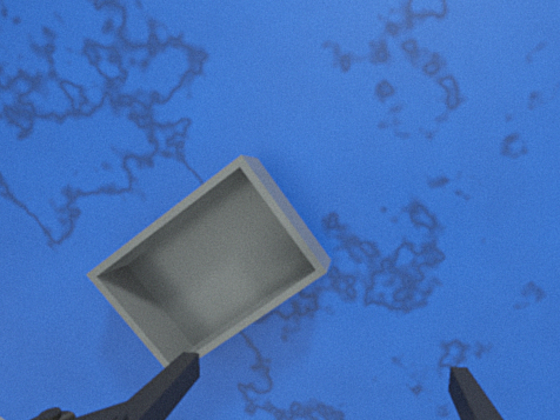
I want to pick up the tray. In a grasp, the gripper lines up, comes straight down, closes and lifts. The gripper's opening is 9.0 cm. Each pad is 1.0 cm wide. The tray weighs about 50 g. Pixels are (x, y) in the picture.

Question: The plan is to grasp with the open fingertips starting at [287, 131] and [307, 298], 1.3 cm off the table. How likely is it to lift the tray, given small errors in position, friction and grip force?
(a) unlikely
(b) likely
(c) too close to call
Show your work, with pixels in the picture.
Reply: Way in: clear.
The fingers overlap it by 1.4 cm from their tips.
They meet a corner or a slope.
That's too steep for friction to hold.
Answer: a
